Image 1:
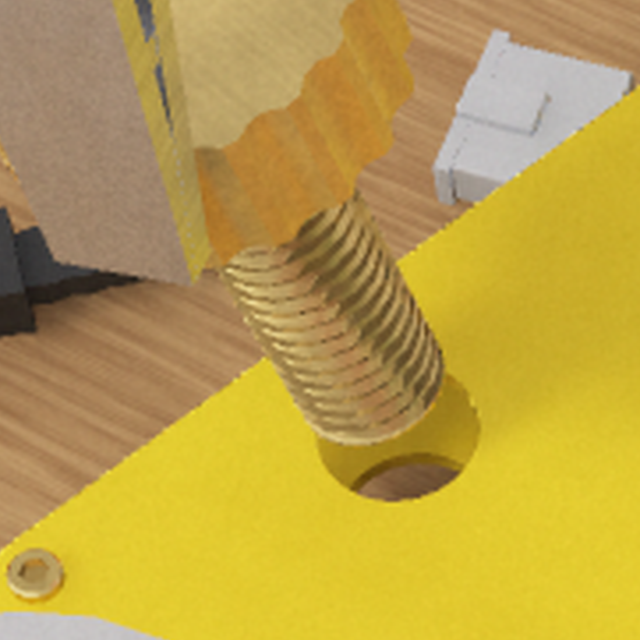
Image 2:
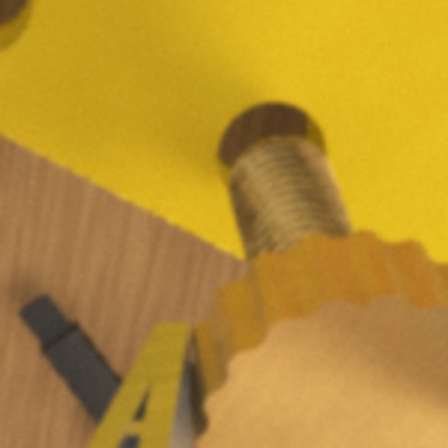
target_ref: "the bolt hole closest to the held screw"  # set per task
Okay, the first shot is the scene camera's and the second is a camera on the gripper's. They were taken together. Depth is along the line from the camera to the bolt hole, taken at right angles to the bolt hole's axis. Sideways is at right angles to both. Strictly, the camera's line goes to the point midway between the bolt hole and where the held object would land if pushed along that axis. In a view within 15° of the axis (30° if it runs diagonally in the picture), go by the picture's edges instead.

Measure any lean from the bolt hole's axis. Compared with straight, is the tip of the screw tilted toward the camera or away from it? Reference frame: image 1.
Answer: The tip is tilted 4° toward the camera.
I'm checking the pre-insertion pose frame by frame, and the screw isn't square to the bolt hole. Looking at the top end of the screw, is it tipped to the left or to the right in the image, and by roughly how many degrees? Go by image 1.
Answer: To the left, about 11°
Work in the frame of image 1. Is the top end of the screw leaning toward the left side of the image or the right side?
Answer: Left side
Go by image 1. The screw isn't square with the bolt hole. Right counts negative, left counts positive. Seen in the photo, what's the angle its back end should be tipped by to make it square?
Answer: -11°
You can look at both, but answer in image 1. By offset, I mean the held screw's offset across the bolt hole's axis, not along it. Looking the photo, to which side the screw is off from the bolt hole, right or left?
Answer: Left
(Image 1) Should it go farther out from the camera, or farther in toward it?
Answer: Farther in toward the camera, 0.7 mm.
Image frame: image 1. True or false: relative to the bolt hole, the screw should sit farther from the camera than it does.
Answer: False
